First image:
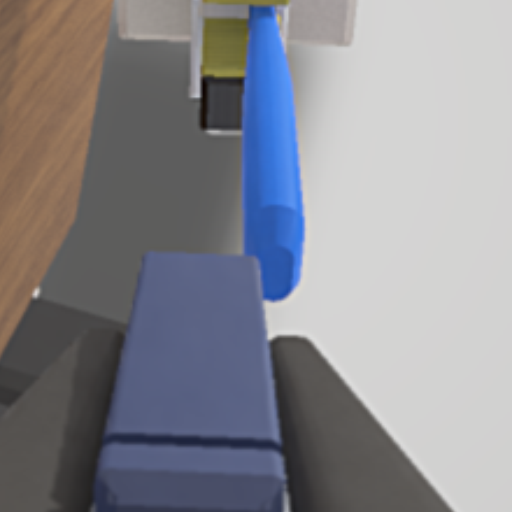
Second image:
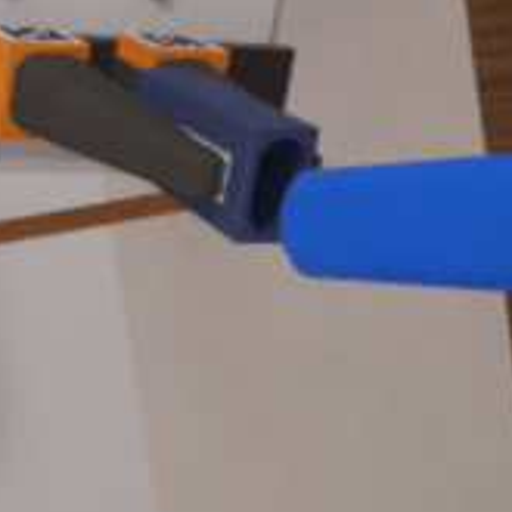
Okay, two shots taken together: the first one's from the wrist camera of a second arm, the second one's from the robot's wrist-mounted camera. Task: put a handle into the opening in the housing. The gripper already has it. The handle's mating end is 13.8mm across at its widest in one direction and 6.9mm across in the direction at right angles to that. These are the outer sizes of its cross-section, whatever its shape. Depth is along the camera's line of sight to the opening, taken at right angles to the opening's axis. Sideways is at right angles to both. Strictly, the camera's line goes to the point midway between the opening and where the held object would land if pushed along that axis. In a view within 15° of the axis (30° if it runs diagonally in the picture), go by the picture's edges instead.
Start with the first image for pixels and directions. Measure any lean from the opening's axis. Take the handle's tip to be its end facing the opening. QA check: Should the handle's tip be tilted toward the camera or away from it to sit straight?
The tip should be tilted 20° toward the camera.

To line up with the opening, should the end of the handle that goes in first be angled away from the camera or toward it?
toward

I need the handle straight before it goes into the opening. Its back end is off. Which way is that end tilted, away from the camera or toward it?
Toward the camera.

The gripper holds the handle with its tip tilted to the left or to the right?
The tip is tilted to the left.

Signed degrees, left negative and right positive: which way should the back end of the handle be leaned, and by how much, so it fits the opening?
-2°

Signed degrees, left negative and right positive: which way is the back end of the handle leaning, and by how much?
+2°

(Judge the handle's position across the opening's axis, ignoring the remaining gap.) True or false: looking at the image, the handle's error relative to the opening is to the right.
True

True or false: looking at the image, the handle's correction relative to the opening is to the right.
False
